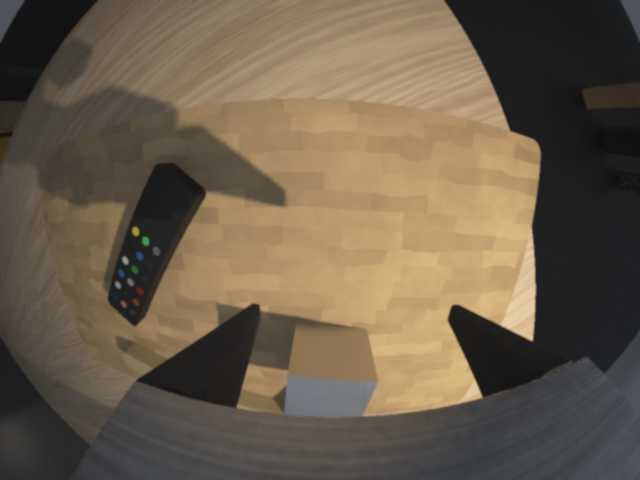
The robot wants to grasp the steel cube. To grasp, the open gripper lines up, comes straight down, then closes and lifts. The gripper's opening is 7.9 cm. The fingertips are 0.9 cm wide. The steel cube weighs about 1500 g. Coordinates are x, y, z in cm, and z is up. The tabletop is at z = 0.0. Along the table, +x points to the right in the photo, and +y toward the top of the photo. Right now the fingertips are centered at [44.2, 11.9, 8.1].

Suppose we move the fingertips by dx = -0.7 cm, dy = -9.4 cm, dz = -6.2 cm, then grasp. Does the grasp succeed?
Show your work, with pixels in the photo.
Open fingertips: [284, 364] and [381, 365]
Their height above the table: 1.9 cm
Way in: clear.
The fingers overlap it by 3.9 cm from their tips.
Width at the pads: 5.8 cm
Once gripped, the pads press on it about 5° from head-on.
Weight: about 1500 g
Center of mass: [326, 375], 0.1 cm horizontally from the middle of where it's gripped
The pads can hold that.
Answer: Yes.
